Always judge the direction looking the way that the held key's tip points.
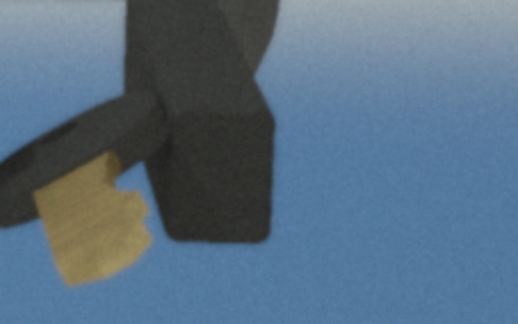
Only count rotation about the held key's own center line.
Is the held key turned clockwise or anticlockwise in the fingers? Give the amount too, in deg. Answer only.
clockwise, 31 deg
